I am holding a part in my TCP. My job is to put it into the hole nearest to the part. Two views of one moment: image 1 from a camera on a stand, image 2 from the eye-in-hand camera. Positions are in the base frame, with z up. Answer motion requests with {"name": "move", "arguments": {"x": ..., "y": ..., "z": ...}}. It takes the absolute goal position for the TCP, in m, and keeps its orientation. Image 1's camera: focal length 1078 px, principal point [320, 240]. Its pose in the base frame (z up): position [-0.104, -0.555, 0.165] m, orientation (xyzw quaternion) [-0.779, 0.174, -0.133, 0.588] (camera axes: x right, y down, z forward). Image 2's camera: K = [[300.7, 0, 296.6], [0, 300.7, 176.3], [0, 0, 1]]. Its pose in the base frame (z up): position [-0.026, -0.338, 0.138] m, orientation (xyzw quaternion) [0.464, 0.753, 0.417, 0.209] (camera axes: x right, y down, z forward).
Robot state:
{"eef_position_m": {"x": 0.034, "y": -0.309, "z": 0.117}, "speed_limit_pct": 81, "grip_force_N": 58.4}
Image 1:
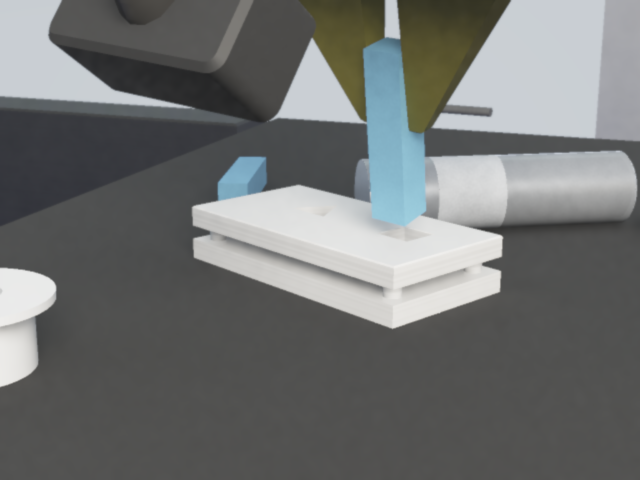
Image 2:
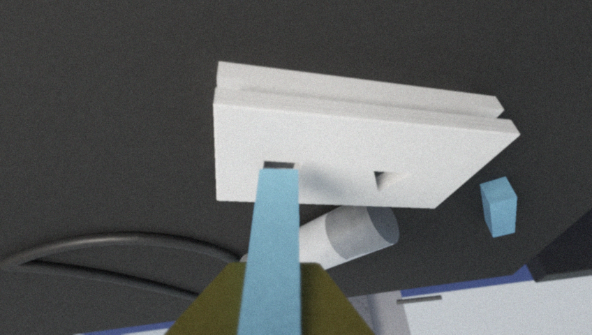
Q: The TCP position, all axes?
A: {"x": 0.034, "y": -0.309, "z": 0.117}
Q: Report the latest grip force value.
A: 58.4 N
